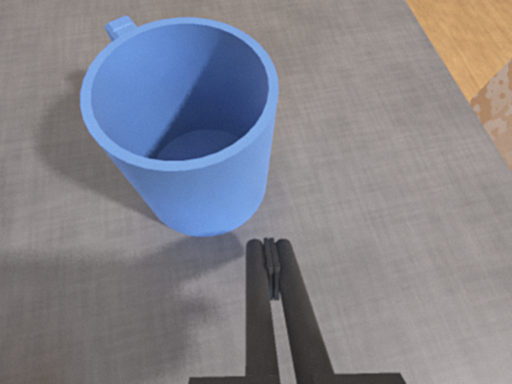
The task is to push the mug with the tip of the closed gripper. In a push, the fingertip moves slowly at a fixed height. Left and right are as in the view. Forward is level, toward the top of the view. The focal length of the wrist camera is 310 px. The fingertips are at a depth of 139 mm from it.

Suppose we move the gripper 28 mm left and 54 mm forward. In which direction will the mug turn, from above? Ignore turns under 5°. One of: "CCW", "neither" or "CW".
CCW
